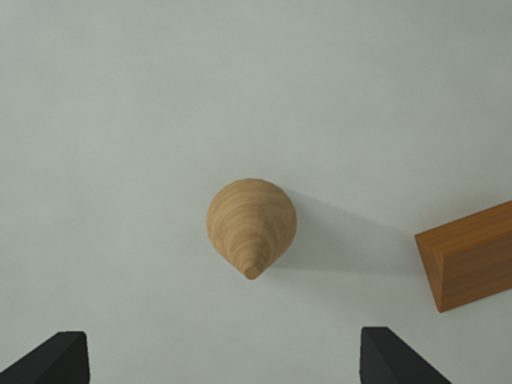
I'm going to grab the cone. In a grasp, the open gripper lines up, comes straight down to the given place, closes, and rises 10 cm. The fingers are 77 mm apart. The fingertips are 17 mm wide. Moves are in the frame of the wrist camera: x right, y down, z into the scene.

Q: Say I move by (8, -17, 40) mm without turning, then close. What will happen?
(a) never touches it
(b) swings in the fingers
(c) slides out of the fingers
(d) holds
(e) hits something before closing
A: d
